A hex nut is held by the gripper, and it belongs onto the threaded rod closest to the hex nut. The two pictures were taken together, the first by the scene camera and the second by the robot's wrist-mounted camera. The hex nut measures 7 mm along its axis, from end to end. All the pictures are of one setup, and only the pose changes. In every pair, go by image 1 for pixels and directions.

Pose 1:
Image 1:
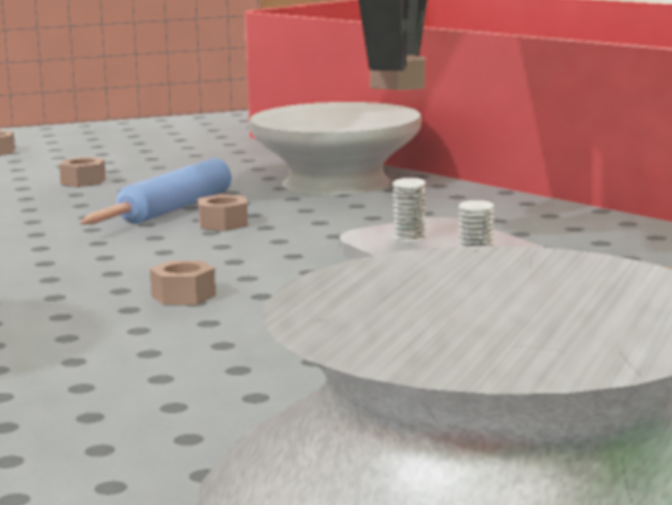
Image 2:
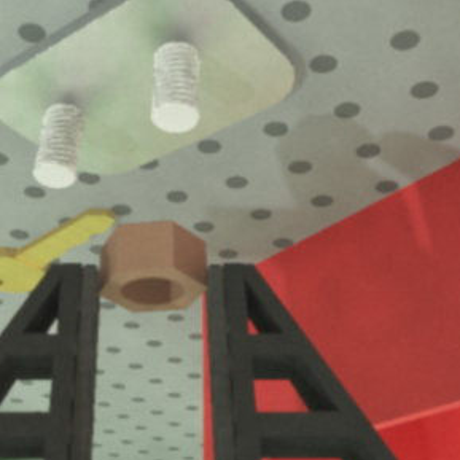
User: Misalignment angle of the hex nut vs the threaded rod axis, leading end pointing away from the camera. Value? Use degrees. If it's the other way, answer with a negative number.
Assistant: -2

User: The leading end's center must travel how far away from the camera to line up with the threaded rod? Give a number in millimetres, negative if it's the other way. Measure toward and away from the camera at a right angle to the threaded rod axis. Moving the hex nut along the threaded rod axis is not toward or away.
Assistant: 2

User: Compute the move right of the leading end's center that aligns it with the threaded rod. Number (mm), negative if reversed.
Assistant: 3
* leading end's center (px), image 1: x=397, y=87
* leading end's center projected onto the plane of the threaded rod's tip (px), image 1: x=398, y=184
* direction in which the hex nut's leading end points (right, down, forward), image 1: [0.01, 0.98, 0.22]

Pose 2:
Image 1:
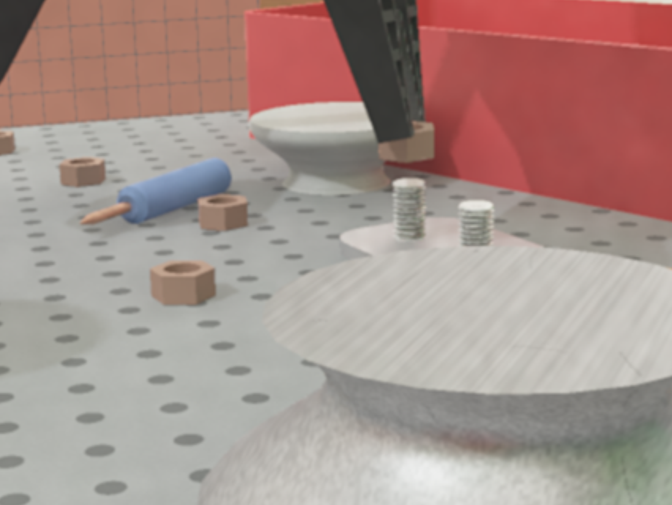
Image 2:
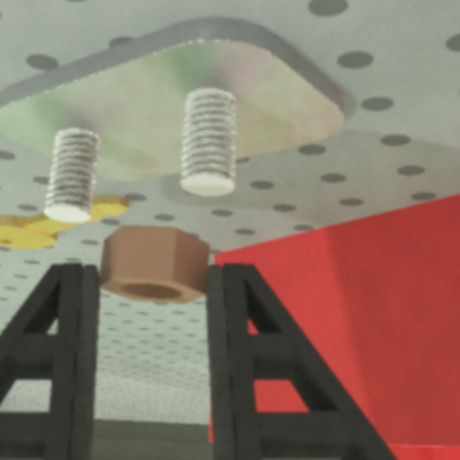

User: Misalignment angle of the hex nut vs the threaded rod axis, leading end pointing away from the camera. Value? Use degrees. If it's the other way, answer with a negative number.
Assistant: 1

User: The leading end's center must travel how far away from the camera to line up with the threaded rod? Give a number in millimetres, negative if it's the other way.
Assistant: 7

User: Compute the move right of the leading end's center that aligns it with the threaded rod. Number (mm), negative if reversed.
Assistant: 1
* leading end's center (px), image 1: x=406, y=155
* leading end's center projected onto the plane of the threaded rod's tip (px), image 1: x=406, y=188
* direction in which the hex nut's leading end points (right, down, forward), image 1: [0.05, 0.96, 0.28]
